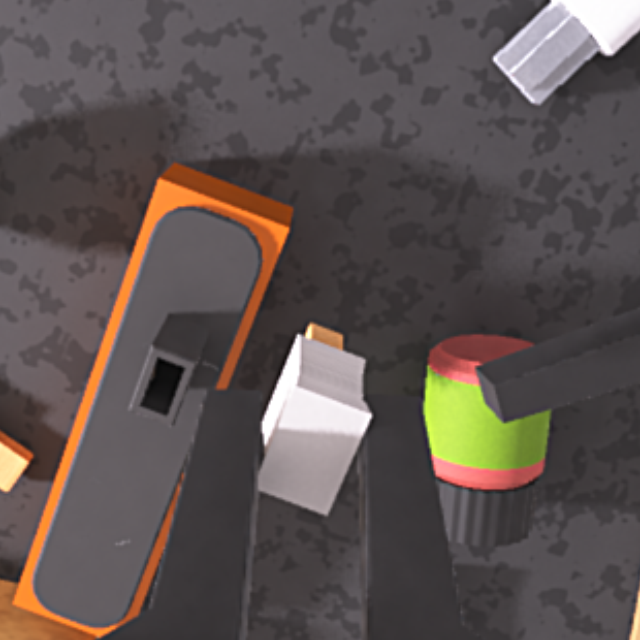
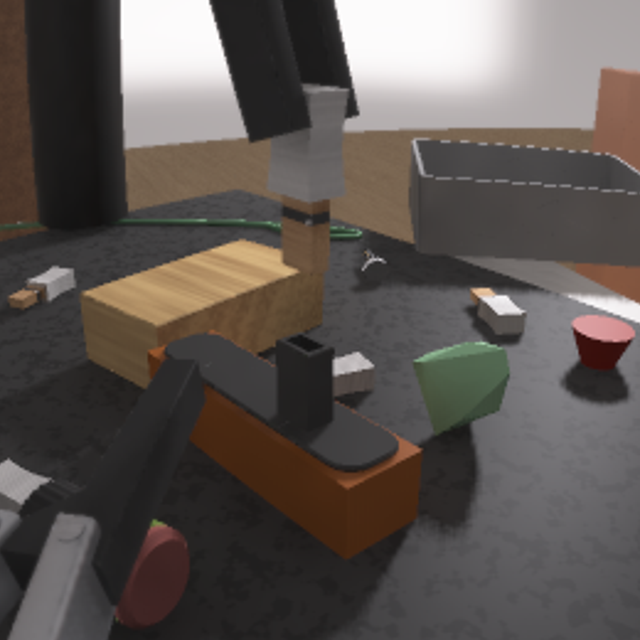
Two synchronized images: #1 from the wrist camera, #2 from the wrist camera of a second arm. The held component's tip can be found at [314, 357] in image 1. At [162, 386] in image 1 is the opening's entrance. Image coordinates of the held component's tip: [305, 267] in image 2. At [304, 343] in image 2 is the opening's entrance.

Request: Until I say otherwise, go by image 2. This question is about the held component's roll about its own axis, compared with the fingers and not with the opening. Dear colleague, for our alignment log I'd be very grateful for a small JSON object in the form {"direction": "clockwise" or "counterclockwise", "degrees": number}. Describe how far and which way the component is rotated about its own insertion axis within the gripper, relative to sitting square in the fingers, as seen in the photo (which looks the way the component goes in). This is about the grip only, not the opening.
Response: {"direction": "clockwise", "degrees": 20}
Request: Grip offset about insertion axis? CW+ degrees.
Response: +20°
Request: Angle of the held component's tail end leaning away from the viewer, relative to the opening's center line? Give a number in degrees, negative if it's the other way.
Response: 0
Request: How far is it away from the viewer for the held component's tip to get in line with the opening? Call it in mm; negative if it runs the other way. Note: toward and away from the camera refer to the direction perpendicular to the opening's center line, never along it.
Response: +31
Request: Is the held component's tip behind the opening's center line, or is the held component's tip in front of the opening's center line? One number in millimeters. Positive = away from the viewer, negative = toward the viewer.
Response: -31
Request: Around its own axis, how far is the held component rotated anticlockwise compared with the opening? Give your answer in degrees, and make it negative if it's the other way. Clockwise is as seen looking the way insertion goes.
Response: 0
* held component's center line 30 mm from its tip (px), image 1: [311, 432]
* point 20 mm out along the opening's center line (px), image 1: [144, 426]
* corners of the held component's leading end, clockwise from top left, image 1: [311, 323], [340, 335], [317, 389], [288, 378]
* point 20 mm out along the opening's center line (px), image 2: [305, 269]
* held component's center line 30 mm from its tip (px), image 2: [306, 119]
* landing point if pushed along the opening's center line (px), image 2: [304, 403]
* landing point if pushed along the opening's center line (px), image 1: [317, 302]
